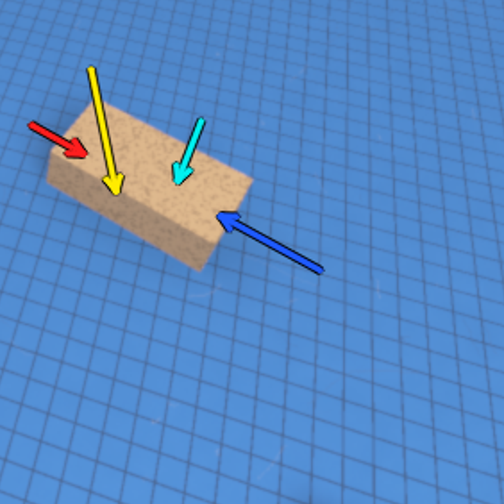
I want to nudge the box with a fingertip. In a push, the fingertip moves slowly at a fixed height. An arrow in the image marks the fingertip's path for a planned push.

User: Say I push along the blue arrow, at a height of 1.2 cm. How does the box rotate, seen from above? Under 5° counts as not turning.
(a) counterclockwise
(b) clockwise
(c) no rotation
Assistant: c
